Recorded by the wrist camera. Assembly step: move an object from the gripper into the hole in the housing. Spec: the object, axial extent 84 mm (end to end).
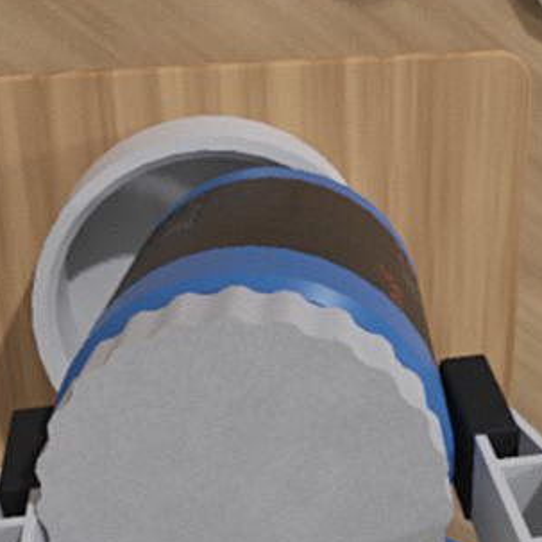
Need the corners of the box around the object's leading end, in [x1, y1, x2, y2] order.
[142, 175, 409, 425]
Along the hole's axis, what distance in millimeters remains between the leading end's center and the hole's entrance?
5.6 mm
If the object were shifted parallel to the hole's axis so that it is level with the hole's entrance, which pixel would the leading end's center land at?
[272, 298]
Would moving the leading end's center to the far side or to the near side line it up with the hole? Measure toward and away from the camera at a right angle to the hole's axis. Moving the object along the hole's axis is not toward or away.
far side
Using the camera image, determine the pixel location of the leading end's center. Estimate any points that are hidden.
[274, 306]
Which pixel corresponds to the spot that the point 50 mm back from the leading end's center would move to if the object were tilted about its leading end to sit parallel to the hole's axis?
[295, 404]
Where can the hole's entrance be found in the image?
[214, 316]
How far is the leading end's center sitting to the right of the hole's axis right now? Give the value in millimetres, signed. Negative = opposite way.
13.7
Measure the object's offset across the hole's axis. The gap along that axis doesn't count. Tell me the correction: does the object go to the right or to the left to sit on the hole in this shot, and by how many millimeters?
To the left, 13.7 millimeters
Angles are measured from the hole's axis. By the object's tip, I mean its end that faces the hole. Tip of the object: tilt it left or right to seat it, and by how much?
Left by 8°
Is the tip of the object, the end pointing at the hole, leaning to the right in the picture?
Yes
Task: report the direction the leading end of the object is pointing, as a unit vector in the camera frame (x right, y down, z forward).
[0.08, -0.39, 0.92]
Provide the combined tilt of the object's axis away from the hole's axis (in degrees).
8 degrees
